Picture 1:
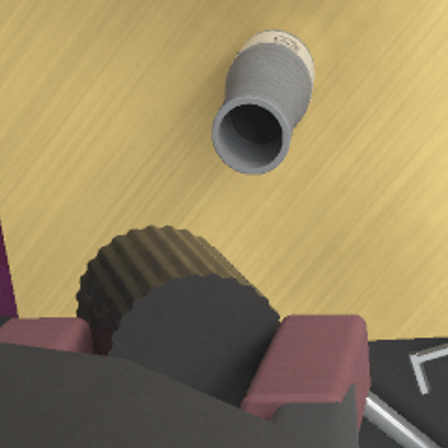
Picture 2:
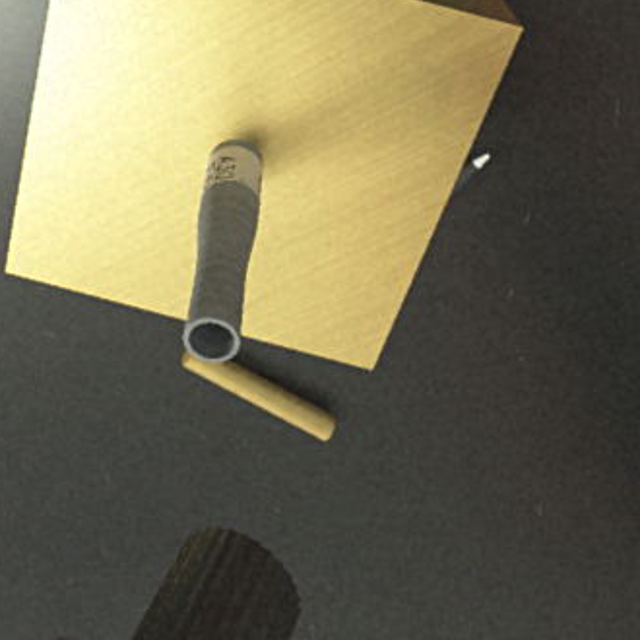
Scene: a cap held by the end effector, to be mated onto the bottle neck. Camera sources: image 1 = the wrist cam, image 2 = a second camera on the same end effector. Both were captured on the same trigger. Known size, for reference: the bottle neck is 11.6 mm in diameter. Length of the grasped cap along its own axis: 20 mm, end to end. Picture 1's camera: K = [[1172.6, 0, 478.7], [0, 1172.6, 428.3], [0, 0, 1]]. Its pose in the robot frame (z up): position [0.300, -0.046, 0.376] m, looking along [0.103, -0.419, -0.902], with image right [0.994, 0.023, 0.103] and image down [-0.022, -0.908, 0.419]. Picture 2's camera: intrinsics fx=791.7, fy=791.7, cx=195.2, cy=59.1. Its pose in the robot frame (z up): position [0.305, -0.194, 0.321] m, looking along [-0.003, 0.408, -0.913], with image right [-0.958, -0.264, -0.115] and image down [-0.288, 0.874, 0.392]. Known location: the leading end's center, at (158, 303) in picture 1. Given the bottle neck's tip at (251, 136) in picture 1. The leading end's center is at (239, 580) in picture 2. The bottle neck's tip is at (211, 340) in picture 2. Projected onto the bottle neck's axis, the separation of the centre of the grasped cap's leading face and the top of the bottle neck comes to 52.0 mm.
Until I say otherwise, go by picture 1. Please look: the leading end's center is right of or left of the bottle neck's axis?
left

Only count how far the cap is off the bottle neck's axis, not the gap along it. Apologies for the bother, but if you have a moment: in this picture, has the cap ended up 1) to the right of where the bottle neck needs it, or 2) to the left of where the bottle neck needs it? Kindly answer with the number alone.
2

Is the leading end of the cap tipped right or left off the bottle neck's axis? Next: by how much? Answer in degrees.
left, 20°

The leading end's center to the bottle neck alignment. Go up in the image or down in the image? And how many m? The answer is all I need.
up, 0.0082 m
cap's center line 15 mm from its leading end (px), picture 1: (189, 345)
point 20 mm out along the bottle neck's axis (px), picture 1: (240, 165)
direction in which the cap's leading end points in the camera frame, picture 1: [-0.43, -0.37, 0.82]
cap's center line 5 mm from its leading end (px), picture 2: (224, 612)
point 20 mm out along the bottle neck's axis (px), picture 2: (200, 420)
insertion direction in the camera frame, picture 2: [0.11, -0.39, 0.91]
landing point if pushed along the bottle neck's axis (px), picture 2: (256, 319)
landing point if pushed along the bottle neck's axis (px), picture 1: (208, 192)
